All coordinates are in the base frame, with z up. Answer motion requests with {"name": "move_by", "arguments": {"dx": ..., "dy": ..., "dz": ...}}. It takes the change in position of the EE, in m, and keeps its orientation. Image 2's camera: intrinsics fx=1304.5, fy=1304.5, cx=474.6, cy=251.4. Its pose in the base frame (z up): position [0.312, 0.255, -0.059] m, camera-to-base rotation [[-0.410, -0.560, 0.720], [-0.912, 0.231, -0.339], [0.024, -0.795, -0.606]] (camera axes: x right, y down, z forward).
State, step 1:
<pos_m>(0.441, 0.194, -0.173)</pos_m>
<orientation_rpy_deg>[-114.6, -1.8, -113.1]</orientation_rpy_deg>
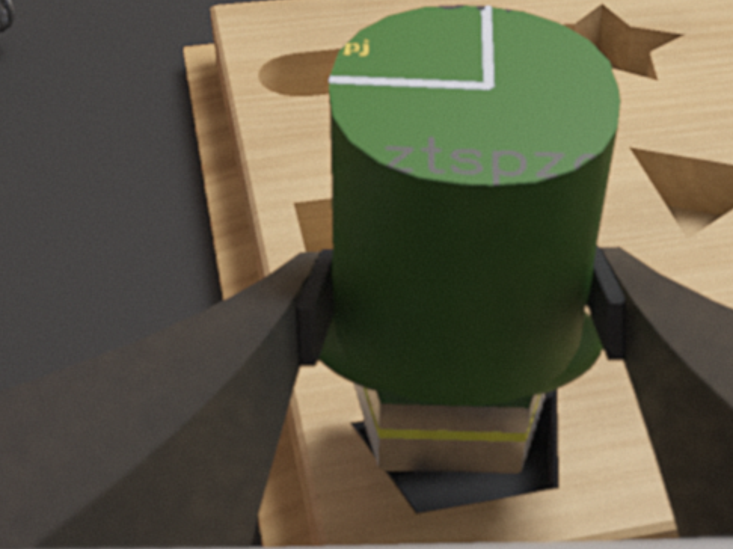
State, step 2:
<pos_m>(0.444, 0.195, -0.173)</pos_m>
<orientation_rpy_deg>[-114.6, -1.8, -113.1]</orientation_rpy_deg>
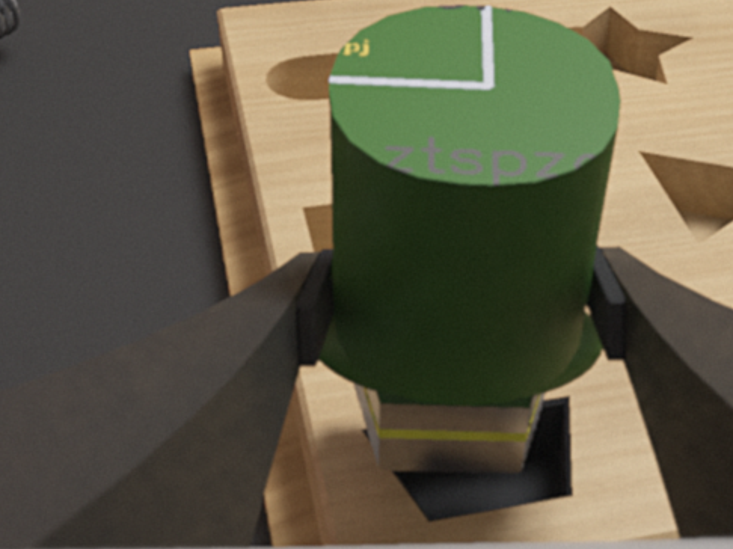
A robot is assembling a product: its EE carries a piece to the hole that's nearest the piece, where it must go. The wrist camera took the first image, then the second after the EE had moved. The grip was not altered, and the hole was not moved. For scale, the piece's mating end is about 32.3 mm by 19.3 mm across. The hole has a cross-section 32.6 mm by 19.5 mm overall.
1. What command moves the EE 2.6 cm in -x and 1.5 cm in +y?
{"name": "move_by", "arguments": {"dx": -0.026, "dy": 0.015, "dz": 0.000}}

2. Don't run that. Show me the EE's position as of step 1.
(0.441, 0.194, -0.173)

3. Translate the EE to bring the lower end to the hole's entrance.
{"name": "move_by", "arguments": {"dx": -0.003, "dy": -0.004, "dz": -0.007}}
